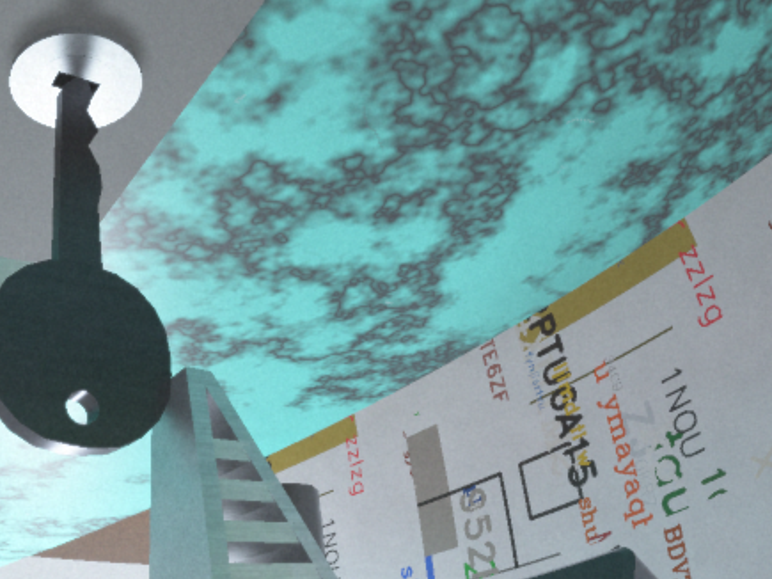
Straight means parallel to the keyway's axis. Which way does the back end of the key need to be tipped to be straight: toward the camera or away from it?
The back end needs to be tipped toward the camera.

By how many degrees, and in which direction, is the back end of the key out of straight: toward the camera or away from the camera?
3°, away from the camera
